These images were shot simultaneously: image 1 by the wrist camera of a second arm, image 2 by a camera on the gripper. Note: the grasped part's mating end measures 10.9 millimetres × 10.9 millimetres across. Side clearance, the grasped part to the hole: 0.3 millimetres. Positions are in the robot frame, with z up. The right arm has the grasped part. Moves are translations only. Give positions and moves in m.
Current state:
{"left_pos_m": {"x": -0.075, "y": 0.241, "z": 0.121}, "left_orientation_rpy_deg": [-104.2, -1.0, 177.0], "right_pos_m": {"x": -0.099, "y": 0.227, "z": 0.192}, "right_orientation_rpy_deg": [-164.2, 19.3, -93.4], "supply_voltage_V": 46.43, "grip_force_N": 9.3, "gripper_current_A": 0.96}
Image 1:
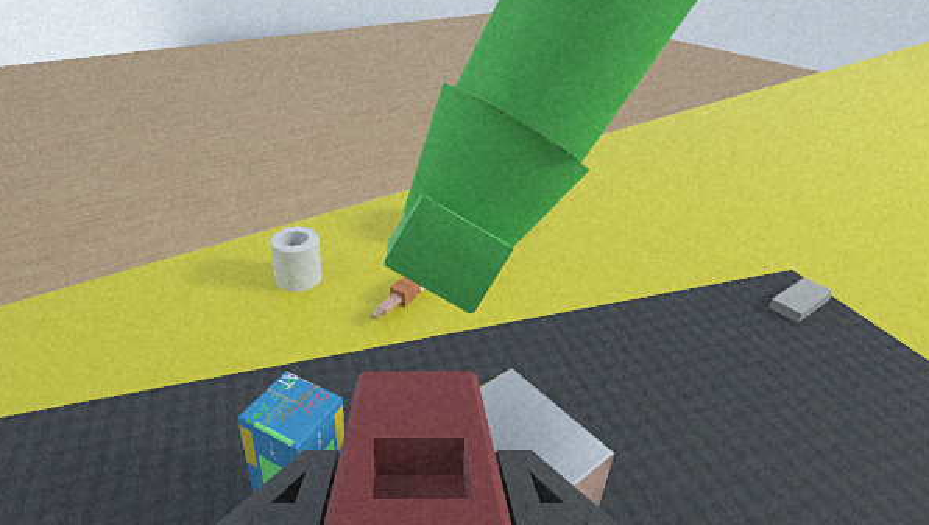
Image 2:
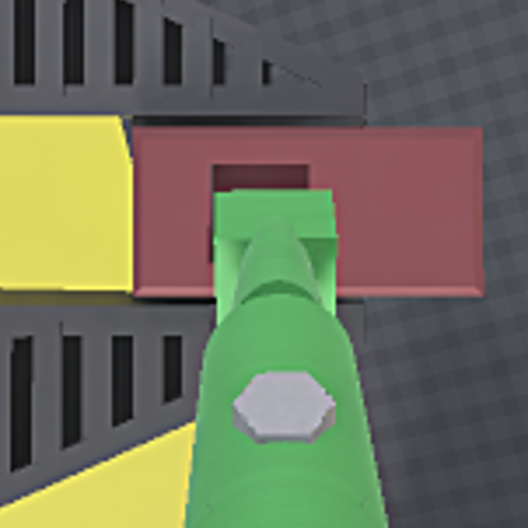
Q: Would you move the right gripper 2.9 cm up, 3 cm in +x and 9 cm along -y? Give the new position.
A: {"x": -0.069, "y": 0.137, "z": 0.221}
